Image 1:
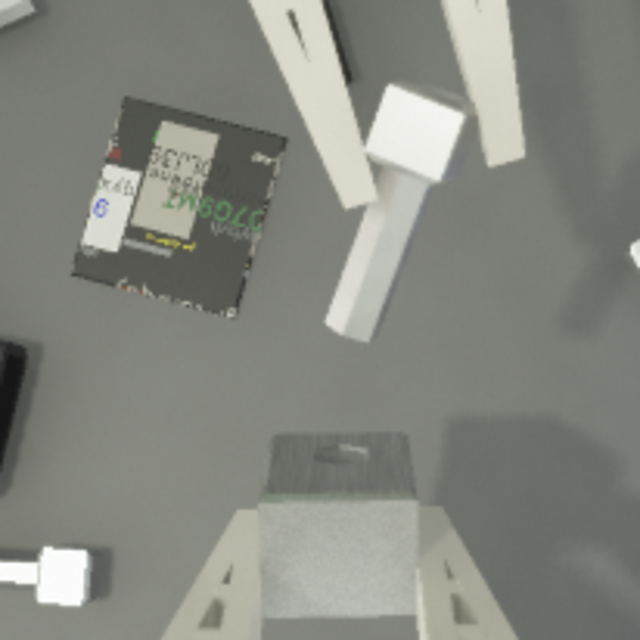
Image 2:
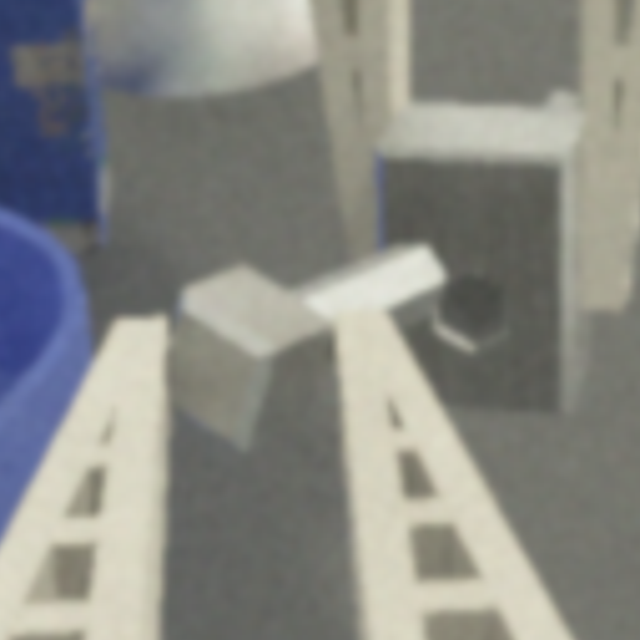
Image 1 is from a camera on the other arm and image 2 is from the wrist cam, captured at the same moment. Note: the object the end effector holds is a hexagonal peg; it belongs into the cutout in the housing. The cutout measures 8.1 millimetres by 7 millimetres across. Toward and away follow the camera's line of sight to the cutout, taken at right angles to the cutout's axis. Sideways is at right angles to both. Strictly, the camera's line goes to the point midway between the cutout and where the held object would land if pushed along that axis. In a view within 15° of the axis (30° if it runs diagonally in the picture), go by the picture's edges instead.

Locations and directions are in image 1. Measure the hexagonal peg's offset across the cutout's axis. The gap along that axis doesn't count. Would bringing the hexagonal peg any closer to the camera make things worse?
Yes

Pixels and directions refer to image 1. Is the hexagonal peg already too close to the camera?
Yes

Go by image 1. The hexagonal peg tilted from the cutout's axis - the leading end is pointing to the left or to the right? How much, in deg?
20° left

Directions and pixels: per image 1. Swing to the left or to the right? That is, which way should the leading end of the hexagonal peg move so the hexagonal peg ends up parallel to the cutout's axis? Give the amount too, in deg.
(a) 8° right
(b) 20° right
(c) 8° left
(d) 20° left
b

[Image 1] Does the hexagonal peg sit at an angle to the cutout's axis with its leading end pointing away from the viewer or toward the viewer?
Away

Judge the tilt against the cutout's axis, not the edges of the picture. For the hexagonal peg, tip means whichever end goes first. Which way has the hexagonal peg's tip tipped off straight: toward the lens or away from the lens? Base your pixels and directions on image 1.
Away from the lens, by 5°.

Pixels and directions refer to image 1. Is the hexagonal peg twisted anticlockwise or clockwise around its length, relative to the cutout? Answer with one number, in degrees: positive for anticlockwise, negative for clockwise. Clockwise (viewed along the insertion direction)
-19

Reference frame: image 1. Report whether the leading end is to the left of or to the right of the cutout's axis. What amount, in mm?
1.8 mm right

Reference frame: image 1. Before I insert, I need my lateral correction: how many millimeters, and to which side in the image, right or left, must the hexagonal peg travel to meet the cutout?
1.8 mm, left

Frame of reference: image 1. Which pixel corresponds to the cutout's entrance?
(339,454)

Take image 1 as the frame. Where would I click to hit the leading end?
(351,330)

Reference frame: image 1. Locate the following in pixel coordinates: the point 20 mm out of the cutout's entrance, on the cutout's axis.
(336,309)

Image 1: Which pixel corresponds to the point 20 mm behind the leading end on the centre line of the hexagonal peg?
(406,183)

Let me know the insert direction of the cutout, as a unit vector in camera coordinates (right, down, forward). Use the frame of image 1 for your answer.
[0.01, 0.98, 0.18]

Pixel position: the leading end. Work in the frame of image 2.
(414,279)

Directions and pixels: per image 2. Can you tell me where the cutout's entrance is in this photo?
(471,310)

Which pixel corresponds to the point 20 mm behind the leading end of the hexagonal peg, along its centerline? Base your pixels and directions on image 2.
(290,336)

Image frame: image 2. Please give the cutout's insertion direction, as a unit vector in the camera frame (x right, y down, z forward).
[0.21, -0.21, 0.95]

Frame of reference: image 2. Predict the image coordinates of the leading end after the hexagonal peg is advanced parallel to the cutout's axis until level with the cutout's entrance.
(452,210)

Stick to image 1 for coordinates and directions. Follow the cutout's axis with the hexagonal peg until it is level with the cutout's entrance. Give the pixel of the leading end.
(353,478)

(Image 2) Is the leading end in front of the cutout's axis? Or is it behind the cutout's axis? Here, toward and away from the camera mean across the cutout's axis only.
In front

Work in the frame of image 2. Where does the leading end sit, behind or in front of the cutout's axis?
In front

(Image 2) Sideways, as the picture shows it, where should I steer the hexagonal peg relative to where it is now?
Further right

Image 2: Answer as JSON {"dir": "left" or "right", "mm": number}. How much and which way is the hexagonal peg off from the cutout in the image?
{"dir": "left", "mm": 6.2}
